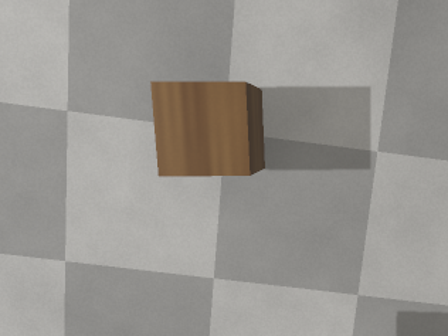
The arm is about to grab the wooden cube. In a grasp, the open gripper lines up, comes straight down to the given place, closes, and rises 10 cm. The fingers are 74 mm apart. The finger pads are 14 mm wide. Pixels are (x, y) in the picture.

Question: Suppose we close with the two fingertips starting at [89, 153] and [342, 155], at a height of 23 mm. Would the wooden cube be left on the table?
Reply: No
